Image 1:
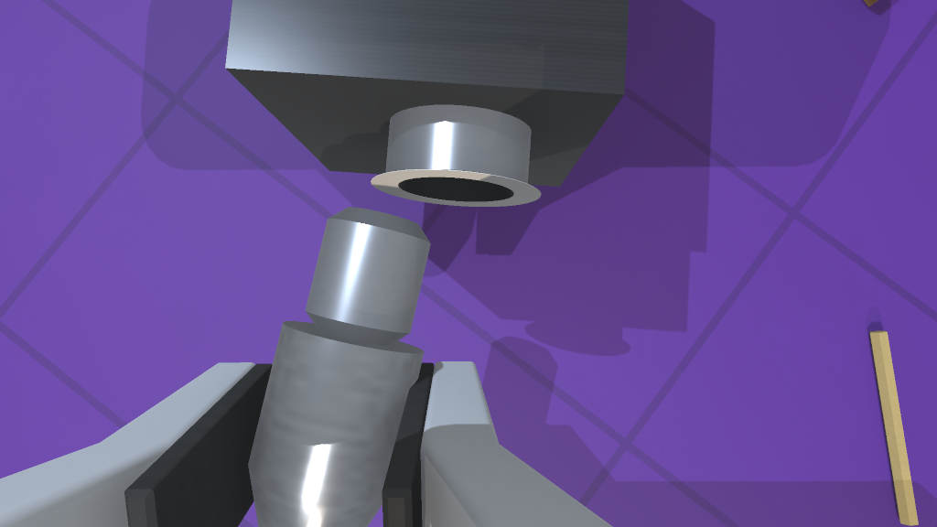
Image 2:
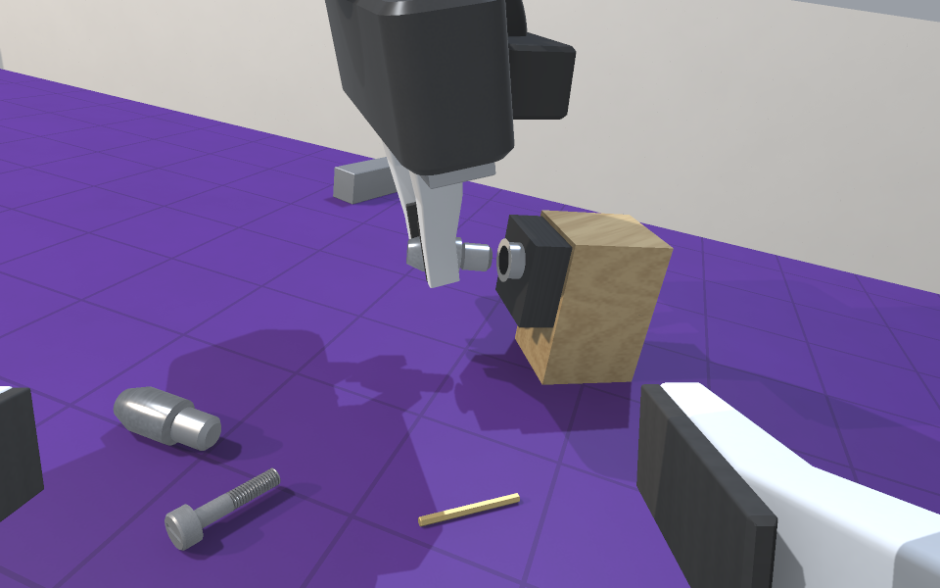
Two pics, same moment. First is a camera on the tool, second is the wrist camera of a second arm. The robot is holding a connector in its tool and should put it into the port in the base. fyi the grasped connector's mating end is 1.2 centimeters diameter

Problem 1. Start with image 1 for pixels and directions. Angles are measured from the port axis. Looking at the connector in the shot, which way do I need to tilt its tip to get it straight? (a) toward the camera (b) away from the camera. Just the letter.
b
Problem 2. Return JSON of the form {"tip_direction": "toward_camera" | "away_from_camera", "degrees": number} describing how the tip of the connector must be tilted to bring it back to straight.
{"tip_direction": "away_from_camera", "degrees": 2}
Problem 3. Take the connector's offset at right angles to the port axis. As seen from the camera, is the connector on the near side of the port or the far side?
far
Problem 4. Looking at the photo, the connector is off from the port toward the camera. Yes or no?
No
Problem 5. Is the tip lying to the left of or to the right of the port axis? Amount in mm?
Left, 7.9 mm
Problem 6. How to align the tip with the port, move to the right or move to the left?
Right
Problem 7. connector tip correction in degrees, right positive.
-8
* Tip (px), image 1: (383, 216)
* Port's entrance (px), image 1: (456, 190)
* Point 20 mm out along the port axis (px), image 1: (442, 374)
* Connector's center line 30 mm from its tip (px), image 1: (321, 477)
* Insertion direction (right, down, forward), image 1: [0.07, -0.99, 0.08]
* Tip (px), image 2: (490, 258)
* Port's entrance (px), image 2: (503, 260)
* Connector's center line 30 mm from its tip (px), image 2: (422, 252)
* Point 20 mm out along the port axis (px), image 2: (458, 258)
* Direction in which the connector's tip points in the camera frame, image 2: [0.99, 0.07, 0.15]
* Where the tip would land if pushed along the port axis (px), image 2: (497, 258)
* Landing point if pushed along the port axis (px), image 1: (385, 190)
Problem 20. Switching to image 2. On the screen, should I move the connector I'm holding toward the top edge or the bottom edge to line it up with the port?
bottom
